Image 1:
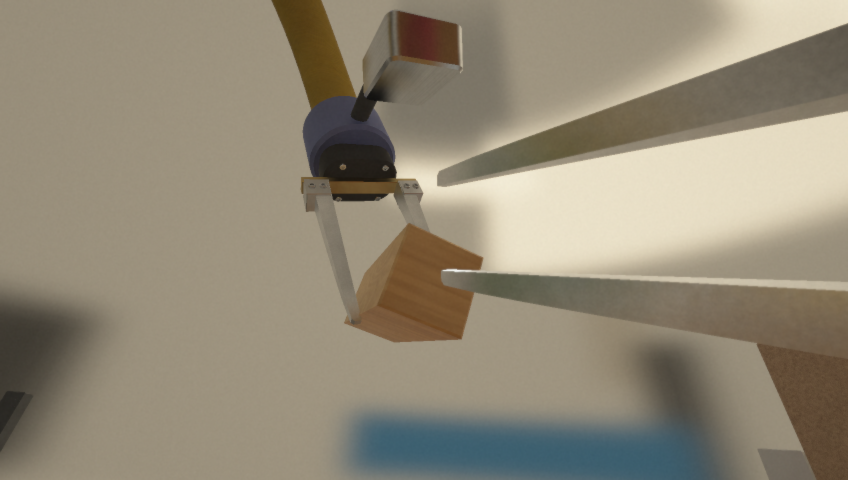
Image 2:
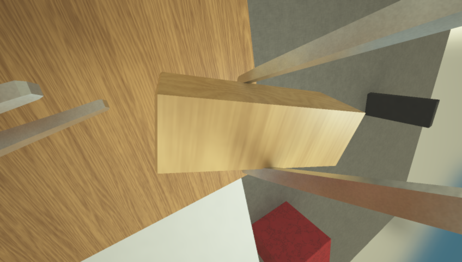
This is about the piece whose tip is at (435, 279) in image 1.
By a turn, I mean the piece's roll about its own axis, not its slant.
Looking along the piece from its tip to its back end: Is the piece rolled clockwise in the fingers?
yes
